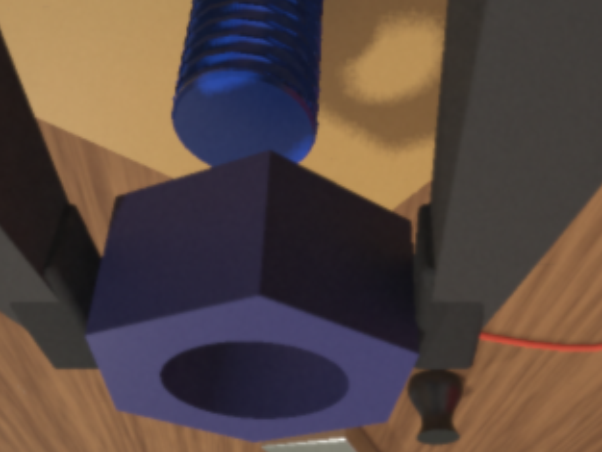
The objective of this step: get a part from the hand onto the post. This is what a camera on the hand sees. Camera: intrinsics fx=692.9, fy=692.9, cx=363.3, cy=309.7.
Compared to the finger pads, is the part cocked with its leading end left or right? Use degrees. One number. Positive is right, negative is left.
-1
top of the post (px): (244, 131)
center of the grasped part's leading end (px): (265, 255)
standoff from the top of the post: 24 mm
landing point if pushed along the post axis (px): (276, 135)
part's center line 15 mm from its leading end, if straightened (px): (257, 347)
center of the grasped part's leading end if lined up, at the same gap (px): (230, 251)
